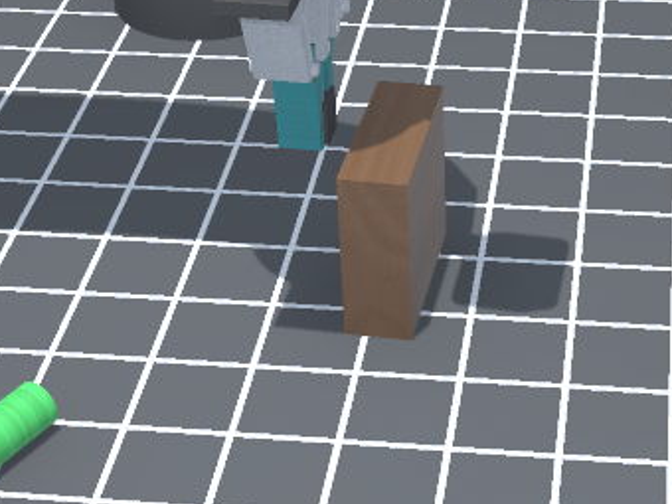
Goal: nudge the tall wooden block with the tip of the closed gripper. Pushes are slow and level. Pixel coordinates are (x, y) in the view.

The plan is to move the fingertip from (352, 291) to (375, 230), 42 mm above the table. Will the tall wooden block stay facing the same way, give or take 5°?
Yes.
